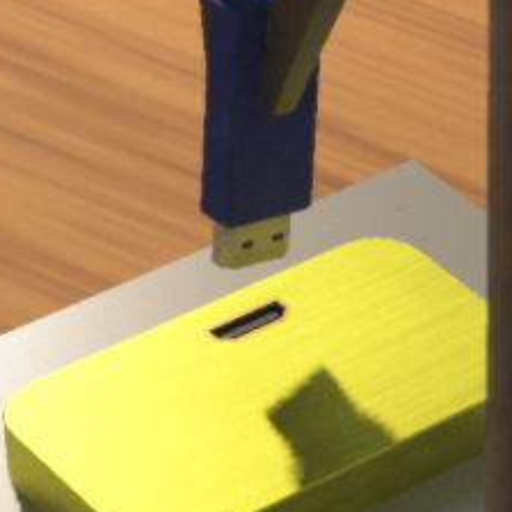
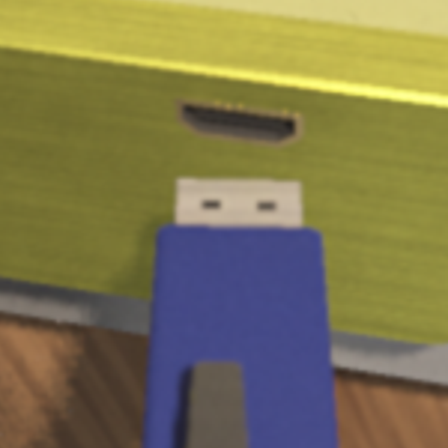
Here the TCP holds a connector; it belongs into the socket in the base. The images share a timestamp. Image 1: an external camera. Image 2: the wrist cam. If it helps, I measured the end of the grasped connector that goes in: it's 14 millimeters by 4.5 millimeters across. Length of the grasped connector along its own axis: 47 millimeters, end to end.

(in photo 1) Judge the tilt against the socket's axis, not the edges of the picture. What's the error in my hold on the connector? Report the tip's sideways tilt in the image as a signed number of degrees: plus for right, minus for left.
-4°
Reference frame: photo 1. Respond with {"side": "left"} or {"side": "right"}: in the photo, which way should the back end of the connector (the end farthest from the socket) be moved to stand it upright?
{"side": "left"}
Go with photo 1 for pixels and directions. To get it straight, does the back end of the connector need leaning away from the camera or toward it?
Toward the camera
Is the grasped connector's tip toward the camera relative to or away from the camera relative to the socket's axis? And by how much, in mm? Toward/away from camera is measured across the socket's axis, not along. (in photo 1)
away, 2.1 mm
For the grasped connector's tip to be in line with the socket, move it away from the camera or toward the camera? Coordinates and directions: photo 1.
toward
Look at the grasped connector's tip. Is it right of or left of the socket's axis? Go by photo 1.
right
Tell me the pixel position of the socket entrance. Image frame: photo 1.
(250, 322)
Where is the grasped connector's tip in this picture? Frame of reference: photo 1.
(253, 259)
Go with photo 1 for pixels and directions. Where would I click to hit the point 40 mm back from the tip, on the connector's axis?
(264, 38)
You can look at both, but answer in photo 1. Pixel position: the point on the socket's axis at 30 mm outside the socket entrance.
(245, 178)
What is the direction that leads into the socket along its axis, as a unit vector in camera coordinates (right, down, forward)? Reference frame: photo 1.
[-0.06, 0.81, 0.59]
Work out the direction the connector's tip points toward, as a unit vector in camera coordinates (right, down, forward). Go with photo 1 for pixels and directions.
[-0.10, 0.90, 0.42]
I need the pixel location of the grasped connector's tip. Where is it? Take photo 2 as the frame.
(238, 193)
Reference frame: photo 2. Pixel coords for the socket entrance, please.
(238, 124)
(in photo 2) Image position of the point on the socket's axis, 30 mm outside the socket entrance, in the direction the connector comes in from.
(192, 328)
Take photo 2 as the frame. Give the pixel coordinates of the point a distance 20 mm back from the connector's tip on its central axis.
(239, 329)
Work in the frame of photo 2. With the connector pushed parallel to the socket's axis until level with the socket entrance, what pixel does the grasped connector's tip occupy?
(254, 119)
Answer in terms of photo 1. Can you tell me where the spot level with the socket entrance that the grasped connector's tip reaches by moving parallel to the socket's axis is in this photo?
(255, 314)
